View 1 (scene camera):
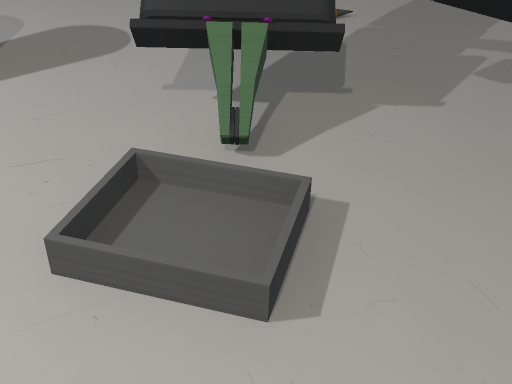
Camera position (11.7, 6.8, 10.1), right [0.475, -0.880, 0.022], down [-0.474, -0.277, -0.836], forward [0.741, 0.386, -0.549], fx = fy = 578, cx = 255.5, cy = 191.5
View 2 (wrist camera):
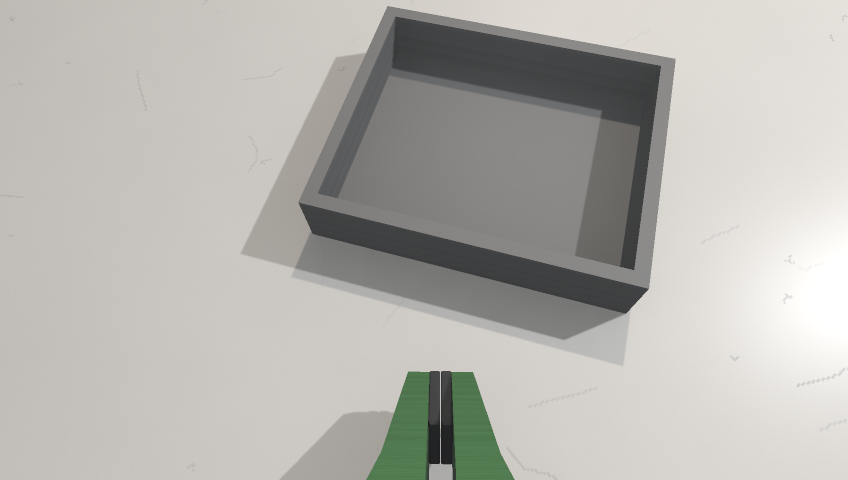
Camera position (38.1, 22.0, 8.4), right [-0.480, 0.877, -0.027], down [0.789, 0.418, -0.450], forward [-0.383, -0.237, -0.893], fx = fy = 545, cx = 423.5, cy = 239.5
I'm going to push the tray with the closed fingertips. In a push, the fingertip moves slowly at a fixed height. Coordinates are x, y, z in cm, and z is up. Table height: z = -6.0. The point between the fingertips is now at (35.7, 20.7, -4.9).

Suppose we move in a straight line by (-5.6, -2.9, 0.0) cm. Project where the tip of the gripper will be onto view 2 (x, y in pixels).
(444, 170)

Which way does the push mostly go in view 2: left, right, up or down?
up

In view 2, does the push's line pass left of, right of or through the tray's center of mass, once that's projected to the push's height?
Left of it

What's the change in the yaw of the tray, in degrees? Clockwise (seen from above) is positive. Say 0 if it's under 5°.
9
